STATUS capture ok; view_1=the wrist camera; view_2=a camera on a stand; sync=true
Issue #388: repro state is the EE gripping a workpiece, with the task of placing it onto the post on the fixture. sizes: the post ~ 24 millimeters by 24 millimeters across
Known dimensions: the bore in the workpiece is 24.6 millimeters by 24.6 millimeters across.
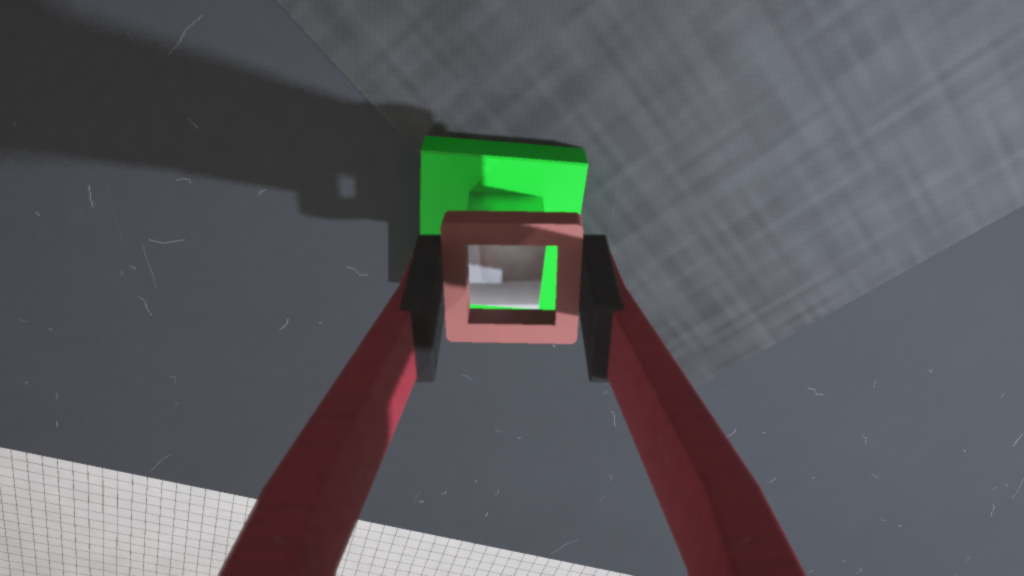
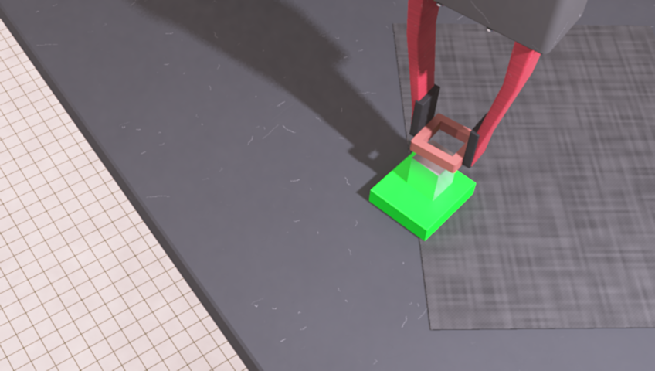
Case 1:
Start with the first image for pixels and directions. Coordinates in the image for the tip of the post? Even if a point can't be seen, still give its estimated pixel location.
[502, 272]
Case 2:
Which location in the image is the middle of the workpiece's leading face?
[512, 271]
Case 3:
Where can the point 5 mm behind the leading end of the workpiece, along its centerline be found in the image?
[511, 280]
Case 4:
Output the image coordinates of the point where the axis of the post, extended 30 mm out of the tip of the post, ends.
[500, 332]
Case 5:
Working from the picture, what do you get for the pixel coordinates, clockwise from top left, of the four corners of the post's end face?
[463, 233], [547, 240], [538, 309], [460, 303]
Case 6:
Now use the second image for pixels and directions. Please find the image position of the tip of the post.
[435, 157]
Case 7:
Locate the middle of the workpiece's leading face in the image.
[444, 146]
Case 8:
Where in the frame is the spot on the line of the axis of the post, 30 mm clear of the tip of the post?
[441, 129]
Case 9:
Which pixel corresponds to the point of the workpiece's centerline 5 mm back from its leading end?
[446, 142]
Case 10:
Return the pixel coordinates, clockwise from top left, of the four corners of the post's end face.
[411, 157], [432, 139], [458, 157], [438, 176]
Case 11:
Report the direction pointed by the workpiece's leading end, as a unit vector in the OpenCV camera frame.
[-0.04, 0.65, 0.76]
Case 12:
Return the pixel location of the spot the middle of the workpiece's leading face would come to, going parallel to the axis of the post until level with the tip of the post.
[443, 154]
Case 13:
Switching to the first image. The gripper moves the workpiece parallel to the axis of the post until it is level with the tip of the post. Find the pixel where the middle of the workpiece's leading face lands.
[512, 256]
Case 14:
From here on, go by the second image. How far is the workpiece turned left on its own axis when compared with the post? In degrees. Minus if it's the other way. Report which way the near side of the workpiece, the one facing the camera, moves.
-5
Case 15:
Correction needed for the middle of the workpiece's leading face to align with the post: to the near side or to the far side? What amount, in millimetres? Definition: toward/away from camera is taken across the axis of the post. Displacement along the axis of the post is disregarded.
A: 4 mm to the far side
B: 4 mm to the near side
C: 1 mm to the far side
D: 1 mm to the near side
B
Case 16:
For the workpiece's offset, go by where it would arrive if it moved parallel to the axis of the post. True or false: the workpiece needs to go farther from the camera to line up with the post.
False
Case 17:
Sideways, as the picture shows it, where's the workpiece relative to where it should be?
Too far right
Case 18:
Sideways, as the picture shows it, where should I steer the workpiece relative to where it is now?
Further left
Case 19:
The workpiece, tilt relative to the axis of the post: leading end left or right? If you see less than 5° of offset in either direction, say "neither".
neither
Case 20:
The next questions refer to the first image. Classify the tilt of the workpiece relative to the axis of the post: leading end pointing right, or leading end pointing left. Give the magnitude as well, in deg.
Right, 2°
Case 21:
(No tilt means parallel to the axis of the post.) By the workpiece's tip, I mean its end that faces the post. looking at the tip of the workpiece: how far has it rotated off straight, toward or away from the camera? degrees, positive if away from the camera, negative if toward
+2°
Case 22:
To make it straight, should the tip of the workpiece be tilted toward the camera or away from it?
The tip should be tilted 2° toward the camera.
